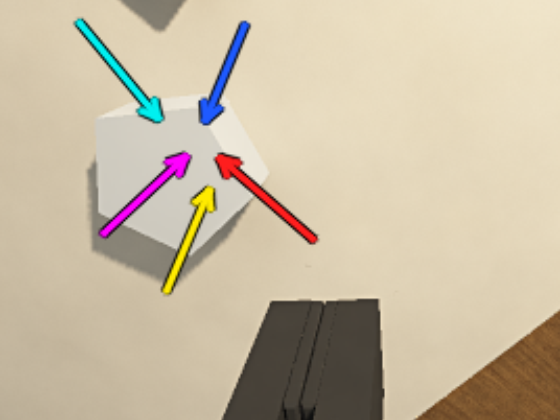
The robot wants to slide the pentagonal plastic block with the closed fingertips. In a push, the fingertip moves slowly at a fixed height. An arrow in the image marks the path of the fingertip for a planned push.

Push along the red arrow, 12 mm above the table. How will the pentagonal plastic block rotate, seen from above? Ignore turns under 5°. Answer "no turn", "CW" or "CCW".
CCW
